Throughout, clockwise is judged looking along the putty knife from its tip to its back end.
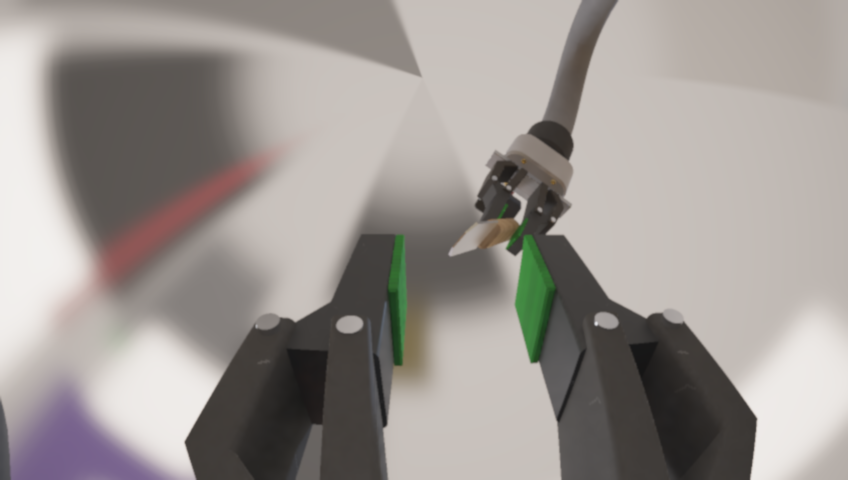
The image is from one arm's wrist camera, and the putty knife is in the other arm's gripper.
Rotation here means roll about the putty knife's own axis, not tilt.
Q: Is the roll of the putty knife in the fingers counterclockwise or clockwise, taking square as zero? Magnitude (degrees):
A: 5.8° clockwise
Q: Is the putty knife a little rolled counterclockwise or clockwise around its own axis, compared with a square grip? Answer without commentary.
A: Clockwise
